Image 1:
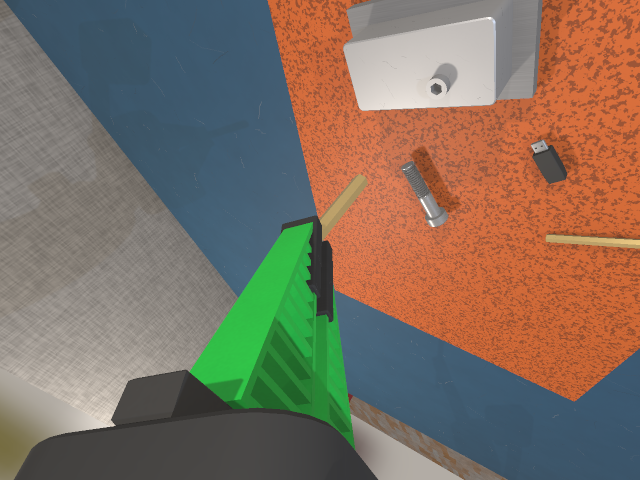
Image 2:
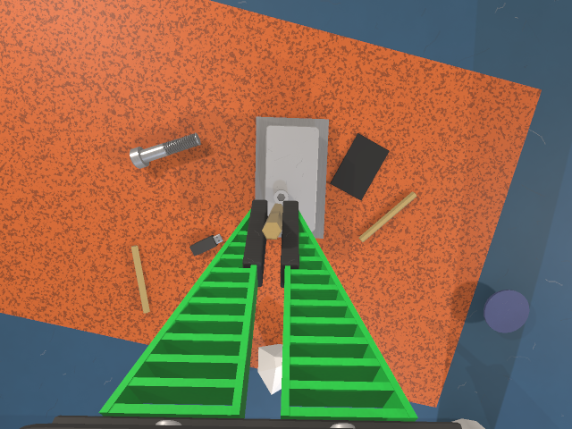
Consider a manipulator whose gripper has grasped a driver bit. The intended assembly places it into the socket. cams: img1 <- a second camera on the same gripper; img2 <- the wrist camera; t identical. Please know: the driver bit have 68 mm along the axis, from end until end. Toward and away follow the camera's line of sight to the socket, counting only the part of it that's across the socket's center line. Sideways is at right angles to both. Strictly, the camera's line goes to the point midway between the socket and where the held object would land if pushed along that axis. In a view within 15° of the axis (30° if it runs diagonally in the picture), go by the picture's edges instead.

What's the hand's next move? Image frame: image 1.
It's lined up and straight, so push it straight in.
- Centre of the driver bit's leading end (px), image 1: (361,179)
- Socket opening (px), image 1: (436,89)
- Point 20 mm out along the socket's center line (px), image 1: (421,107)
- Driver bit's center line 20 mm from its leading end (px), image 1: (337,208)
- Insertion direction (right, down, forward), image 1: [0.54, -0.68, 0.49]
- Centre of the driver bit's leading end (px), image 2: (278,208)
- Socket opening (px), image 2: (281,197)
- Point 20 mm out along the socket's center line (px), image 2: (280,199)
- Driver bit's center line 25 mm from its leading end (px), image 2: (276,214)
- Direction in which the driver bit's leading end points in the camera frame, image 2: [-0.01, -0.13, 0.99]
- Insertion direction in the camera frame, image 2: [-0.01, -0.13, 0.99]
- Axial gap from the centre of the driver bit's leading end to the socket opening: 84.0 mm
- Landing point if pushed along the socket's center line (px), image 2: (281,197)
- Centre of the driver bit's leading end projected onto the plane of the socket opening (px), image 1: (436,89)
